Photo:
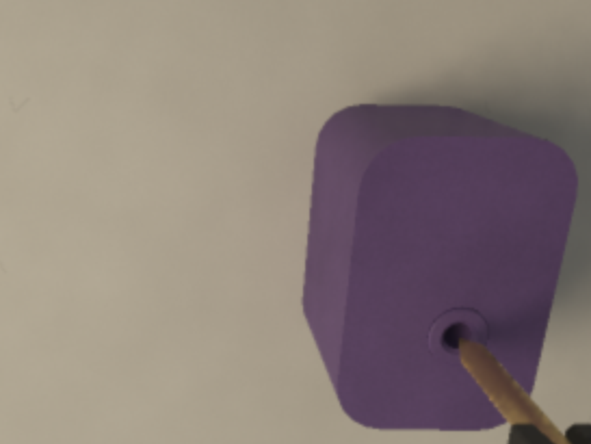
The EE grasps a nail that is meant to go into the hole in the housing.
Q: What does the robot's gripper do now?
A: It's lined up and straight, so guide it straight in.
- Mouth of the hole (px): [459, 337]
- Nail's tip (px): [460, 339]
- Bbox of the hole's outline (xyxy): [445, 324, 473, 350]
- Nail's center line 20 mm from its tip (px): [497, 383]
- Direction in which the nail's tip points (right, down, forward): [0.00, -0.40, 0.91]
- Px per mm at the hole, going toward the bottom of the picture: 4.5
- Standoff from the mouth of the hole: 1.1 mm
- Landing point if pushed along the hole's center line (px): [458, 337]
